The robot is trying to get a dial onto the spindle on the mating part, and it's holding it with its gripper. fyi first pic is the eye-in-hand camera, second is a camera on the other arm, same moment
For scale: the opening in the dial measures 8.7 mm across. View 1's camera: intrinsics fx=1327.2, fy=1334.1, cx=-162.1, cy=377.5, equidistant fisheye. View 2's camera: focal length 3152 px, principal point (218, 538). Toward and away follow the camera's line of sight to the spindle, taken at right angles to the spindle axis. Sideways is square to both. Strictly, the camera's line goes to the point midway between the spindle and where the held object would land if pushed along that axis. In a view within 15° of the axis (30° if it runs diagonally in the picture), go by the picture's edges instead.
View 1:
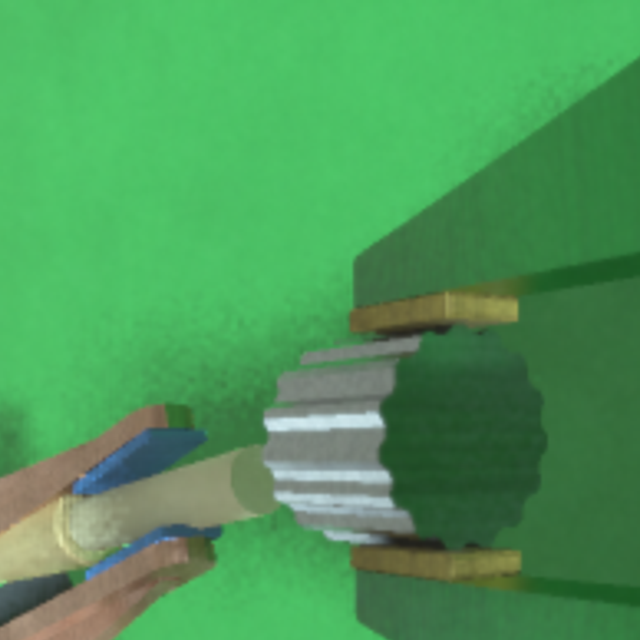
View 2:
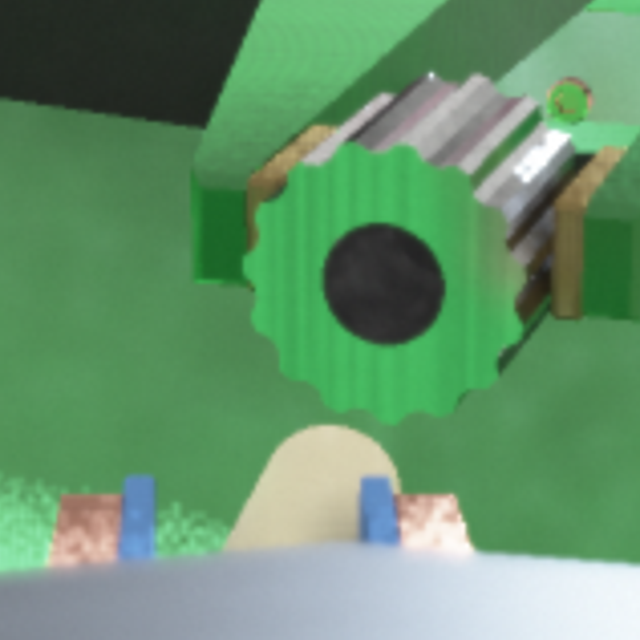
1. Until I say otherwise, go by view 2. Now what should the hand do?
Swing the dial's tail end 7 degrees left and 7 degrees farther from the camera, pivoting on its leading end. Move the dial 2.8 mm right and 5.8 mm farther from the camera. Then guide it straight on.
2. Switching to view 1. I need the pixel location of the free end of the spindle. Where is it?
(259, 479)
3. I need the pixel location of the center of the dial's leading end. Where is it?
(345, 440)
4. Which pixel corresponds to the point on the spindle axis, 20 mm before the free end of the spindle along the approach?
(359, 452)
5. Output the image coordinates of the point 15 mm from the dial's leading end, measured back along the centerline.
(434, 438)
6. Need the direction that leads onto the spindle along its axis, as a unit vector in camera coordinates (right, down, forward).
[-0.26, 0.21, 0.94]
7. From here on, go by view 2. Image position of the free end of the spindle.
(331, 492)
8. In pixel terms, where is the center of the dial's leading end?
(383, 284)
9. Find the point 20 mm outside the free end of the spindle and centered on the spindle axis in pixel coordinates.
(373, 401)
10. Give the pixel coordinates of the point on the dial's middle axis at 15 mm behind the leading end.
(441, 224)
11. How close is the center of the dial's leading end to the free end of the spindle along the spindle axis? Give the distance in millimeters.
26.1 mm
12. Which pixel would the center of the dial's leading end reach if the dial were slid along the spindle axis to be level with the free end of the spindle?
(329, 389)
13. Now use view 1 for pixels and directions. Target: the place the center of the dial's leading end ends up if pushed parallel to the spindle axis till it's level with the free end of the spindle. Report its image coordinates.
(214, 478)
